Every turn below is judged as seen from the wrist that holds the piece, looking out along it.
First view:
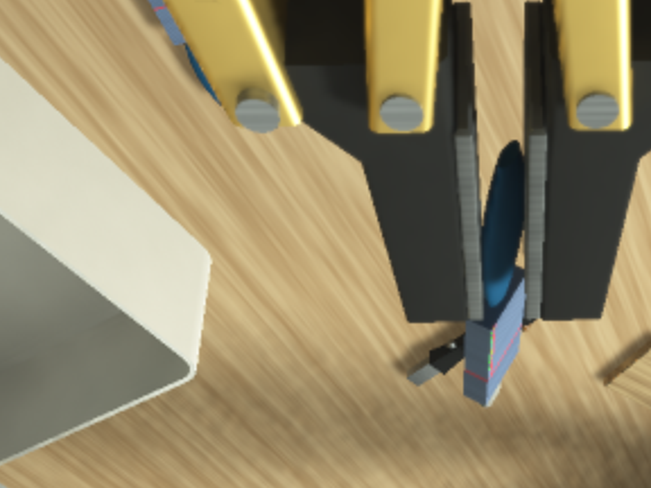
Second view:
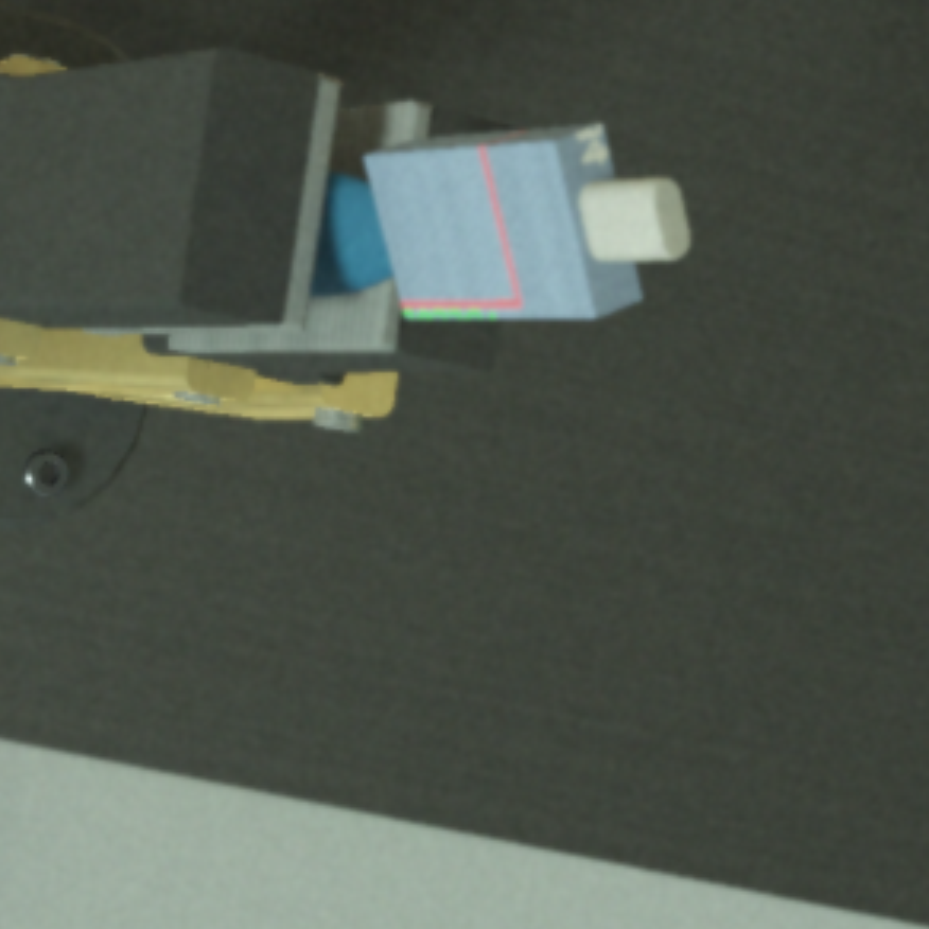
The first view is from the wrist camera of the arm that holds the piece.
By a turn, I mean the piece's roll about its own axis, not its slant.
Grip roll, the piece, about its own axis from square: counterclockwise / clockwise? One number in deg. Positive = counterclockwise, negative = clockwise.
-28
